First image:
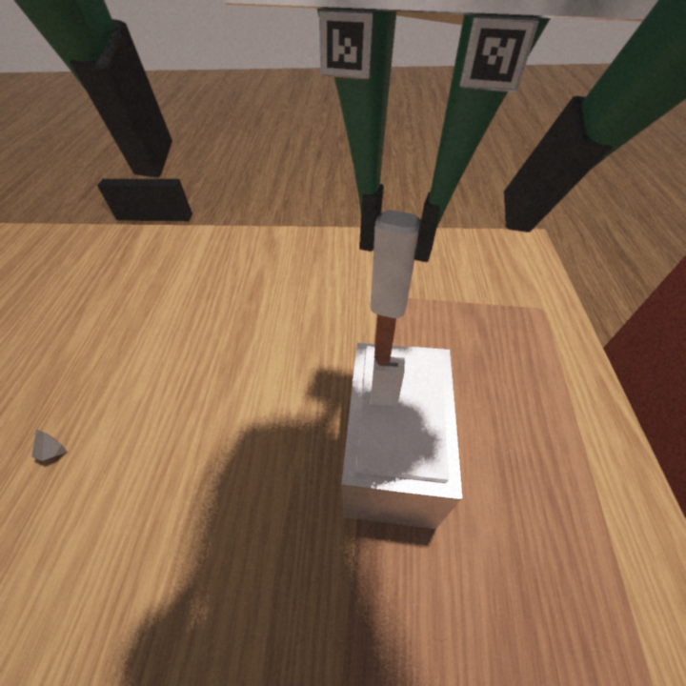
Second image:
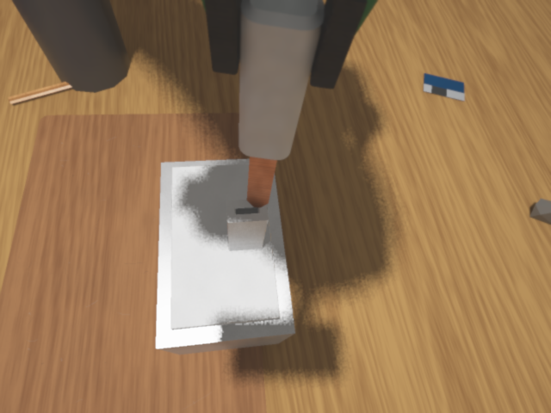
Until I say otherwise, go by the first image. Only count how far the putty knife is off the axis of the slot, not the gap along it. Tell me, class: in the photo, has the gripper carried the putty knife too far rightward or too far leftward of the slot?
It has carried it too far leftward.
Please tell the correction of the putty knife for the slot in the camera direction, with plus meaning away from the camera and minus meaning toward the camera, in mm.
+2.1 mm
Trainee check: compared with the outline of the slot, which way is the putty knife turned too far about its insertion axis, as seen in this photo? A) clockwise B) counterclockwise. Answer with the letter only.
A
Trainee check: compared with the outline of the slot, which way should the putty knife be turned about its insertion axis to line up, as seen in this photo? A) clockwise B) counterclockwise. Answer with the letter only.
B
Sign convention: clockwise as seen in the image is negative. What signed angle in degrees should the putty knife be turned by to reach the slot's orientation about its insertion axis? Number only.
12
